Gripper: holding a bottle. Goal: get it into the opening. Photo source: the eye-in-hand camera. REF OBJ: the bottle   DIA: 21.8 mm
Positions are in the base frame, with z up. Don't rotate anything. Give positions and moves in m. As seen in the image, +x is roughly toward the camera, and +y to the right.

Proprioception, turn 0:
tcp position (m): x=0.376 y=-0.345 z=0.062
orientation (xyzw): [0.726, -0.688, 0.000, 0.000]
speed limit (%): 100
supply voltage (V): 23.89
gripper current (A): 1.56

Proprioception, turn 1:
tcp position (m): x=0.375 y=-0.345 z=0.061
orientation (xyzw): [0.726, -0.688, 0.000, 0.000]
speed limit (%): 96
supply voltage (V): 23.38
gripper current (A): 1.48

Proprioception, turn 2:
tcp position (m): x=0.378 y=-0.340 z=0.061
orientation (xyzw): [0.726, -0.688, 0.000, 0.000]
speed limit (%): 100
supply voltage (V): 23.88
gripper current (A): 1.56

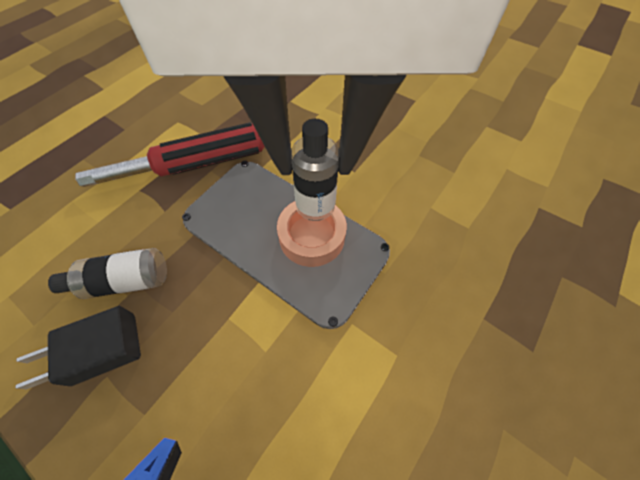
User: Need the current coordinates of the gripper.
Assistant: x=0.378 y=-0.340 z=0.061
